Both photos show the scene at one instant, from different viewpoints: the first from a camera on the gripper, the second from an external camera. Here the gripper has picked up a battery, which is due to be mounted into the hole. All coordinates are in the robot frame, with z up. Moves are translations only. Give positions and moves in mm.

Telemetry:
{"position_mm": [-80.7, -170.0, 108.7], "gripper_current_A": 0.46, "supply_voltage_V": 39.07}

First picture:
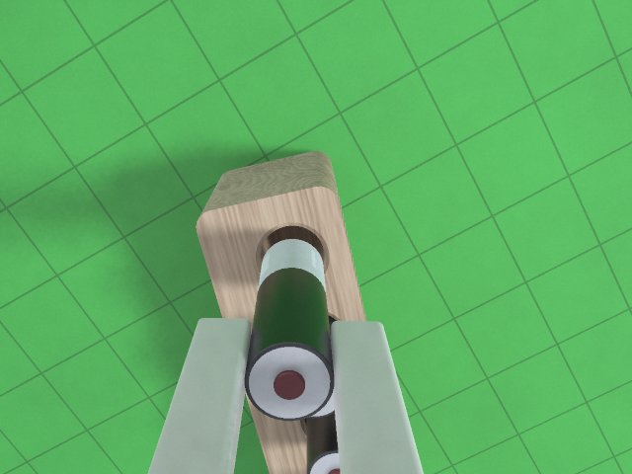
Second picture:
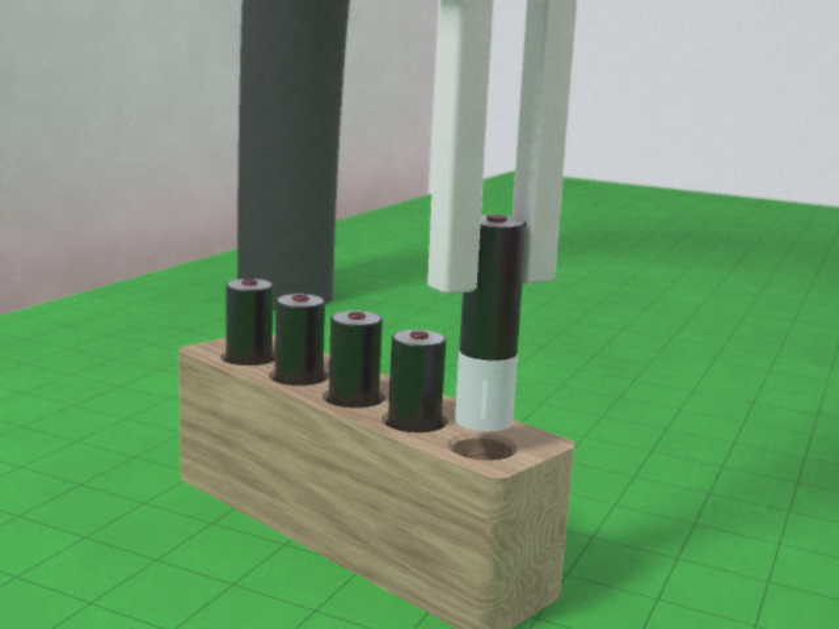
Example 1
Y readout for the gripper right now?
-170.0
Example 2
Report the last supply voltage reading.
39.07 V
